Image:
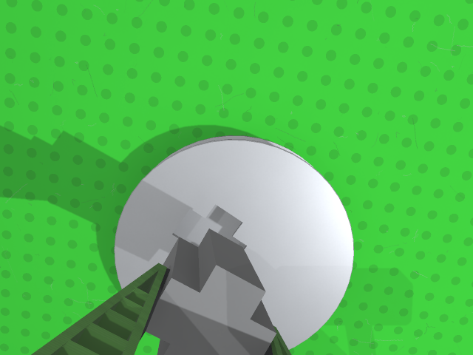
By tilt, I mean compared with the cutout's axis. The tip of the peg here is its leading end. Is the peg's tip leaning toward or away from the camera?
It's leaning away from the camera.

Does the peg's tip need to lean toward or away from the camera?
It needs to lean toward the camera.

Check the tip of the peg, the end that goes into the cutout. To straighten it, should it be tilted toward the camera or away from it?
Toward the camera

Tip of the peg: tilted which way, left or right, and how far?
5° to the left

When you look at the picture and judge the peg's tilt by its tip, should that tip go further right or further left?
The tip should go further right.

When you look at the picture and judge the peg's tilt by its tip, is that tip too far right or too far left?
The tip is too far left.

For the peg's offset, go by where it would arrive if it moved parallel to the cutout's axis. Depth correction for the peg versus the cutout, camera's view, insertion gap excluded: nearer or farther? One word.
nearer

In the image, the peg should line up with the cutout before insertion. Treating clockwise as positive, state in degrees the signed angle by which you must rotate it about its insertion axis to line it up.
+4°
